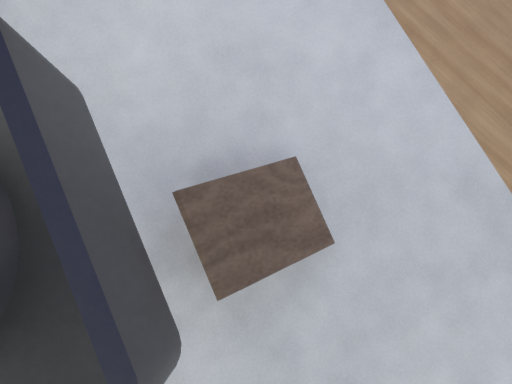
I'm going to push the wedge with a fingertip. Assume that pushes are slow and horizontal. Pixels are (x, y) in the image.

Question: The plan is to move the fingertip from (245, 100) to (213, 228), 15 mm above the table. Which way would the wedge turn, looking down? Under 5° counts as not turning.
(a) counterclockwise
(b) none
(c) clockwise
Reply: a
